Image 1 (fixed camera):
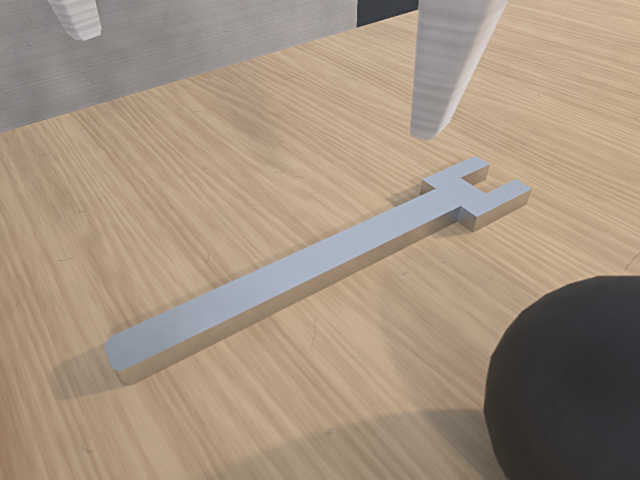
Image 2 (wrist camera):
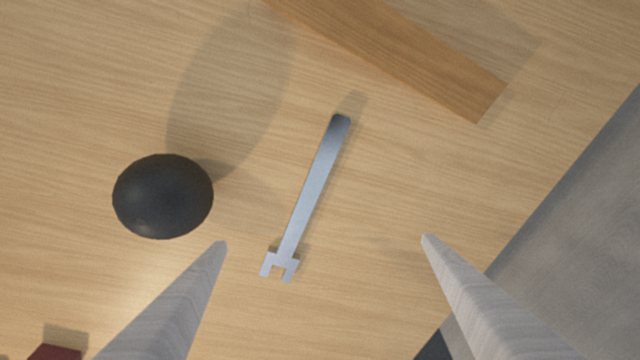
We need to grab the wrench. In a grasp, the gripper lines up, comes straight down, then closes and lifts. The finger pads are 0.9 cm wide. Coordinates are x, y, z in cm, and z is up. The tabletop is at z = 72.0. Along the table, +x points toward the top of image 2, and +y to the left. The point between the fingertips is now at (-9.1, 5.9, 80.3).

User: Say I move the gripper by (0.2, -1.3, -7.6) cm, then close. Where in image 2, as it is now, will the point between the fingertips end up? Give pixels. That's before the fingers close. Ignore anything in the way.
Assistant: (337, 176)

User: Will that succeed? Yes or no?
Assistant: No
